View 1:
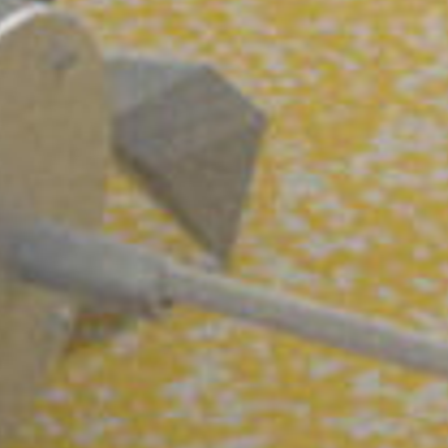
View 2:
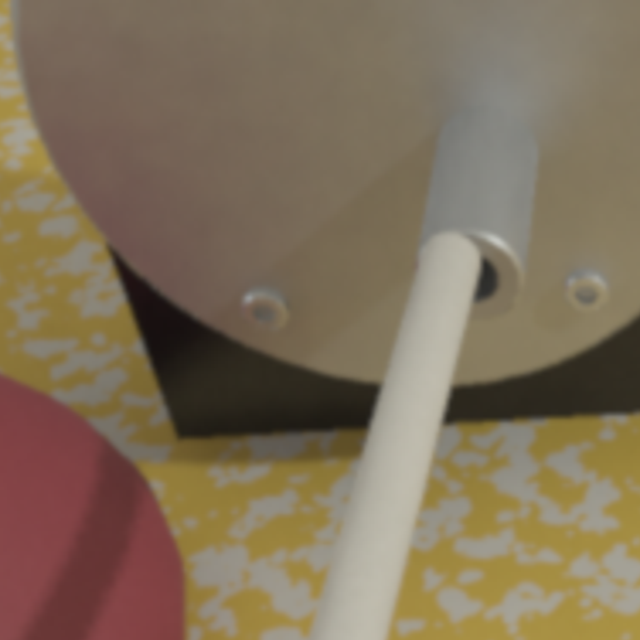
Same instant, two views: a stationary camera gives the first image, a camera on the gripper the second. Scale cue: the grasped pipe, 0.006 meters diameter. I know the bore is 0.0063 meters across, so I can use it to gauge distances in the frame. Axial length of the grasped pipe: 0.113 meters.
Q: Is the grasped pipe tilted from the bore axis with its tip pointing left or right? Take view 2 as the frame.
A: right
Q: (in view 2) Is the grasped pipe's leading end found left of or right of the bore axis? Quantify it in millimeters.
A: left, 2.1 mm
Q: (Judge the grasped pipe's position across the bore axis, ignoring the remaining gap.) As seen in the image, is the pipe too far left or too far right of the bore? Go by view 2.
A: Too far left
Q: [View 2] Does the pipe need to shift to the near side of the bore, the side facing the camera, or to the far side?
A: far
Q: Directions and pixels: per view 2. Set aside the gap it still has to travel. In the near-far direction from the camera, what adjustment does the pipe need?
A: Move it farther from the camera.
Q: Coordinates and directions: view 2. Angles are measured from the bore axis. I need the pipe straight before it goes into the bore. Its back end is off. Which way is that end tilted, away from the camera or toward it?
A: Toward the camera.
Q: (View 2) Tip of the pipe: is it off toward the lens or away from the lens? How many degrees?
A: Away from the lens, 2°
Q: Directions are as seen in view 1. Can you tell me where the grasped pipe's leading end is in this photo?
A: x=169, y=281
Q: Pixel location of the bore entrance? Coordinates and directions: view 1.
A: x=170, y=291
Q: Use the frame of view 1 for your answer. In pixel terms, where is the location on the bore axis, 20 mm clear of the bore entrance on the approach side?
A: x=282, y=324
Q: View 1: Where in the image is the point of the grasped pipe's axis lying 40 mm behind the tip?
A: x=394, y=344
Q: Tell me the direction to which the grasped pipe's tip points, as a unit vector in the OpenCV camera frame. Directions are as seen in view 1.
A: [-0.87, -0.20, 0.45]
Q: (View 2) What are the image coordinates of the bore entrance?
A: x=469, y=278
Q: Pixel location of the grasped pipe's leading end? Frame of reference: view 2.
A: x=451, y=258
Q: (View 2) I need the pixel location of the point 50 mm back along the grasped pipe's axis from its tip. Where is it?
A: x=367, y=565
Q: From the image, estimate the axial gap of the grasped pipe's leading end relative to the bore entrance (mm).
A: 0.3 mm
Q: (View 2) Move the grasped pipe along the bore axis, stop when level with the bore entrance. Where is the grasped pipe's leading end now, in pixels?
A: x=452, y=256
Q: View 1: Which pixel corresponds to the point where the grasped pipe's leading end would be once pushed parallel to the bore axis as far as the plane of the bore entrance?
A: x=167, y=280
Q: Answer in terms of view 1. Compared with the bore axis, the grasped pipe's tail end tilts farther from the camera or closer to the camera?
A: closer
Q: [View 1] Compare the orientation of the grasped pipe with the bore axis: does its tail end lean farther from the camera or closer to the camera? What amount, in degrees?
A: closer, 4 deg
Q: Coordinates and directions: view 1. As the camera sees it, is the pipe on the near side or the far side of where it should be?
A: the near side
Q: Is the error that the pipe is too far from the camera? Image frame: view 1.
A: No
